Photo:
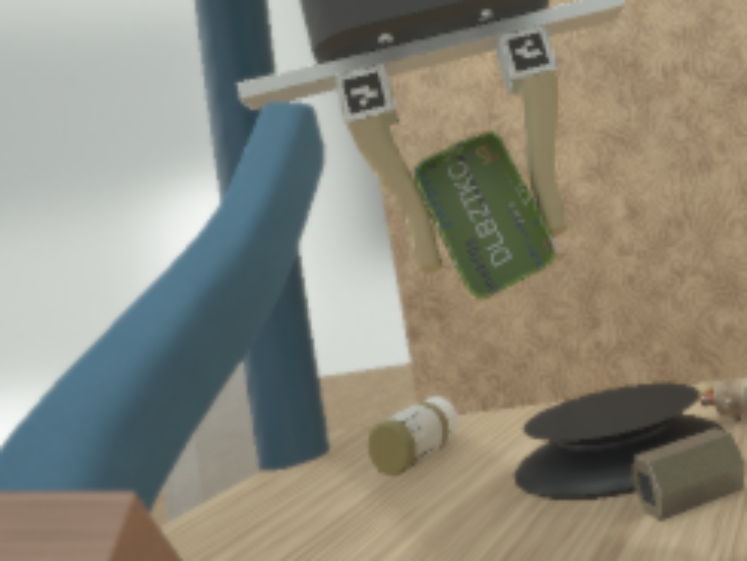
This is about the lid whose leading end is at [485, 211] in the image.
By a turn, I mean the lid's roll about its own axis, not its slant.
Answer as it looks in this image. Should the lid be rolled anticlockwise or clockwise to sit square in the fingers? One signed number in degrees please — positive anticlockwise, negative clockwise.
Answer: -11
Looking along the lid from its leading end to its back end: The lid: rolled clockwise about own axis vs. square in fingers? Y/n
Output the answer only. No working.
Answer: No
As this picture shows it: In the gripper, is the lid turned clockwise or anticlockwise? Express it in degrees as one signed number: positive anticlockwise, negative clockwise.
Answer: +11
